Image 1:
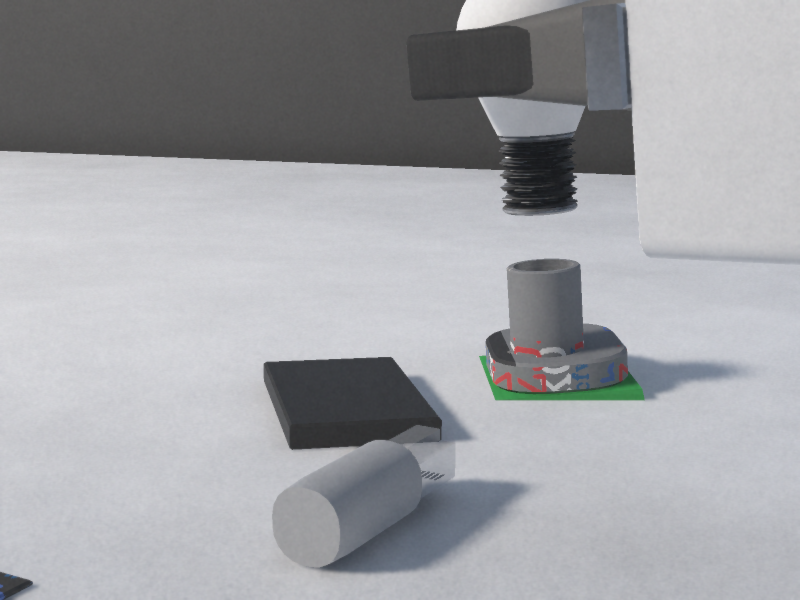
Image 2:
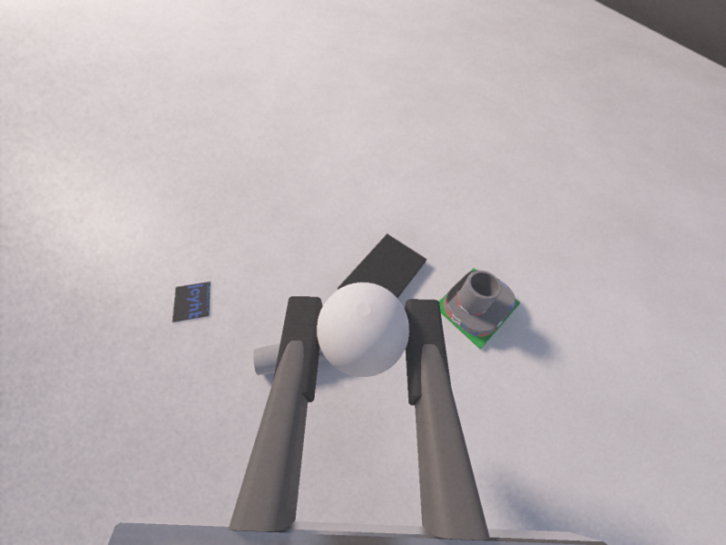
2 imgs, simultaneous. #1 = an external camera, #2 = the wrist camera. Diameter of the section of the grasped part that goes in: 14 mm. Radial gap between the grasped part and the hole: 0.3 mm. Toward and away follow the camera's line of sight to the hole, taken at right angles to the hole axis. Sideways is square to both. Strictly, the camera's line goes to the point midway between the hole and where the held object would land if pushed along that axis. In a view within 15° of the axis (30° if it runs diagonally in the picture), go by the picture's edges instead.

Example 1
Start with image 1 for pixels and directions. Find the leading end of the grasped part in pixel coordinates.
(540, 210)

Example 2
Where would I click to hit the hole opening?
(543, 265)

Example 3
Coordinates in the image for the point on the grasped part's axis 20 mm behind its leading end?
(534, 98)

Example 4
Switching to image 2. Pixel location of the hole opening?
(484, 284)

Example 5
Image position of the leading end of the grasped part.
(362, 358)

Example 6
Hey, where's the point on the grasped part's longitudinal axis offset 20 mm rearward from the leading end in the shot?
(362, 340)

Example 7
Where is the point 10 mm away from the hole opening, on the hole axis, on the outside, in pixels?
(491, 274)

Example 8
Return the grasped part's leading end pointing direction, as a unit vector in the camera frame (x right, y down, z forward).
[0.00, 0.56, 0.83]

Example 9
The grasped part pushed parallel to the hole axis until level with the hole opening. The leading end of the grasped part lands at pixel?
(361, 374)

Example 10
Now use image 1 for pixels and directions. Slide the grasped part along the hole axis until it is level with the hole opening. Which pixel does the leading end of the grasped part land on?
(546, 347)

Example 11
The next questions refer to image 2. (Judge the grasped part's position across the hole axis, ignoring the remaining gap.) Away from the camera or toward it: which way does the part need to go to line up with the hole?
away

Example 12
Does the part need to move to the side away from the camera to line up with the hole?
Yes

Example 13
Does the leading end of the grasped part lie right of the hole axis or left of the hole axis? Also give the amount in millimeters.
32.3 mm left

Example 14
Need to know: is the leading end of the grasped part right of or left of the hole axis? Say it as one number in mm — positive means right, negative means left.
-32.3

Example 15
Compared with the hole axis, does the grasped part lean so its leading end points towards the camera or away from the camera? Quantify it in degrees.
0 deg

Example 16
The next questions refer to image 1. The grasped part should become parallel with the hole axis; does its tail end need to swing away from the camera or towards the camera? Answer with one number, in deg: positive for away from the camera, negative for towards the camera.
0
